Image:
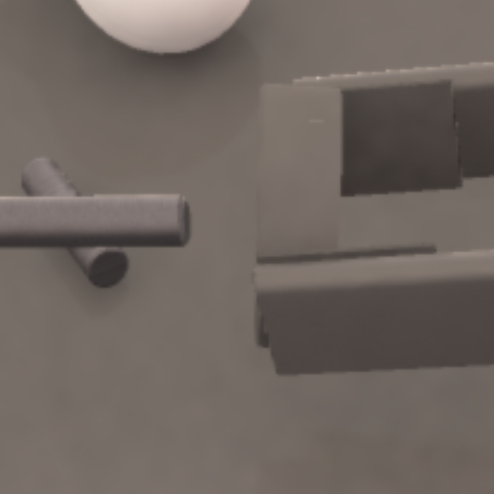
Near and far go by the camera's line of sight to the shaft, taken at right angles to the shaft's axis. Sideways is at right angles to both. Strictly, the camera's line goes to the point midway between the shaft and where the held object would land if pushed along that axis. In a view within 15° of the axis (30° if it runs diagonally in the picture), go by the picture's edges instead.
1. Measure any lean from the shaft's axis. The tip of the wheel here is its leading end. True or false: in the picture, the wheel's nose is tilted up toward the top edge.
True
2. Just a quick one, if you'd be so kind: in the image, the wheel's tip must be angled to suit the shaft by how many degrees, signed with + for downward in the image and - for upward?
+3.9°
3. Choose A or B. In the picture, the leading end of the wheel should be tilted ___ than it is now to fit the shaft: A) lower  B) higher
A
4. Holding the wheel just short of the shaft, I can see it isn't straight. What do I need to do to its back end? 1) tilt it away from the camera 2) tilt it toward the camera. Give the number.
2
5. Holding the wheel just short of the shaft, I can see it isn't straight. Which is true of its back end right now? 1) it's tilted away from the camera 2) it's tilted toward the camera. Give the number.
1
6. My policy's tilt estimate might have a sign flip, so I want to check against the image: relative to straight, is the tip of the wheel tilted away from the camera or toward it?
The tip is tilted toward the camera.
